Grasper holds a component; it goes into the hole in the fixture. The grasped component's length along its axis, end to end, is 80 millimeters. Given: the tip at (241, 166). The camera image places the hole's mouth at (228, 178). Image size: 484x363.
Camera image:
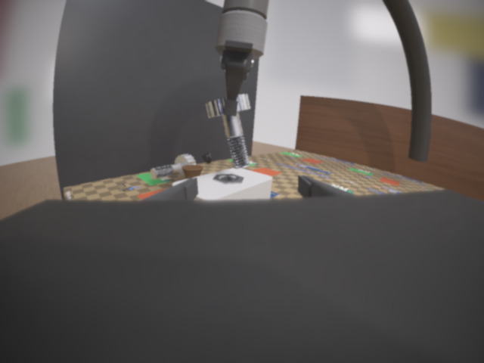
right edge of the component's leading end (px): (249, 164)
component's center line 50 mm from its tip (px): (232, 124)
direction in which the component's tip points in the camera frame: [0.21, 0.93, 0.29]
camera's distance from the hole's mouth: 26.7 cm
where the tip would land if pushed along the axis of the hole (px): (240, 179)
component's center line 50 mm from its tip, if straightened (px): (245, 123)
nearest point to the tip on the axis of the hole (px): (229, 165)
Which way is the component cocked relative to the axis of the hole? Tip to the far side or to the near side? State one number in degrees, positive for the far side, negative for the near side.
-1
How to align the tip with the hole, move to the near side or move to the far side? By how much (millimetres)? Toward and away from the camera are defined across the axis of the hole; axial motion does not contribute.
Hard to tell from this view: probably between 0 mm and 17 mm to the far side. A closer look or another angle would help.
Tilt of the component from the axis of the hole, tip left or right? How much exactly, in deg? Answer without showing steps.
right, 17 degrees
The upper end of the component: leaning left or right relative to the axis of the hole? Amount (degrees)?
left, 17 degrees
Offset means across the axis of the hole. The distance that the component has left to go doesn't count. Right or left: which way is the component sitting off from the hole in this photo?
right
